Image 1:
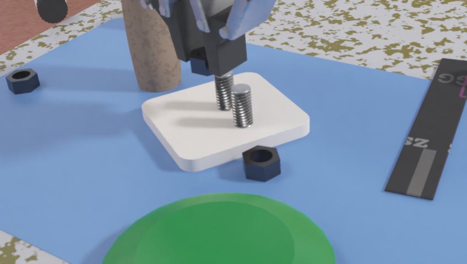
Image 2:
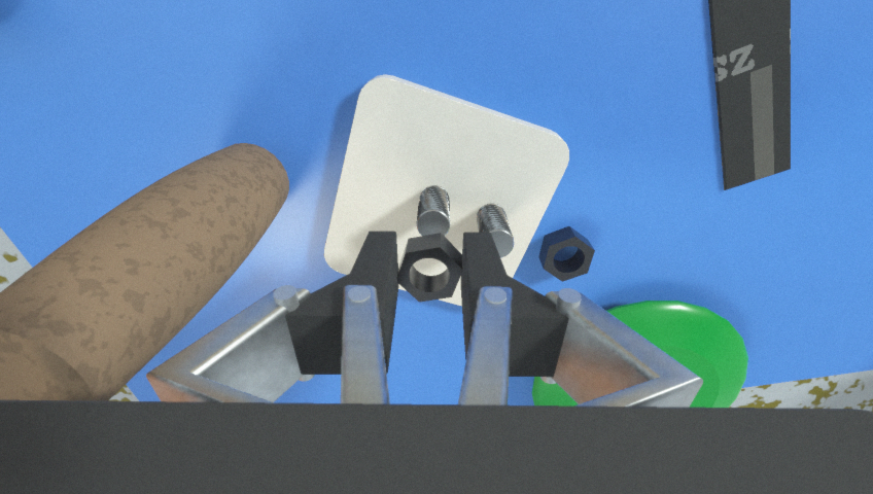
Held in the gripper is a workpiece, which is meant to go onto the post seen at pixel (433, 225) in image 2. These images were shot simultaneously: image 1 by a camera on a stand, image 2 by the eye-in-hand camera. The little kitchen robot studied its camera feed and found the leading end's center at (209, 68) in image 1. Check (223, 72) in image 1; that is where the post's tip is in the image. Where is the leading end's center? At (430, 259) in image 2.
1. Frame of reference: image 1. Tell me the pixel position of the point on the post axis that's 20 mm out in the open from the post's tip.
(219, 35)

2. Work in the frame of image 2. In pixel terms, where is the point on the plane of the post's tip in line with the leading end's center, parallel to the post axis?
(431, 250)

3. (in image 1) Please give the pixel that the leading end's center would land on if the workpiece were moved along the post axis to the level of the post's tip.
(210, 78)

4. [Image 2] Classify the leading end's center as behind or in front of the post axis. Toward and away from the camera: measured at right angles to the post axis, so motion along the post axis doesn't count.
behind

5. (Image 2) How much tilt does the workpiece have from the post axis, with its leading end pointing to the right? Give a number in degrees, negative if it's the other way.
1

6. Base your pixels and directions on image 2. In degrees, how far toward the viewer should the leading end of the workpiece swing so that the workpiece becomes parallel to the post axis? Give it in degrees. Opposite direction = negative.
0
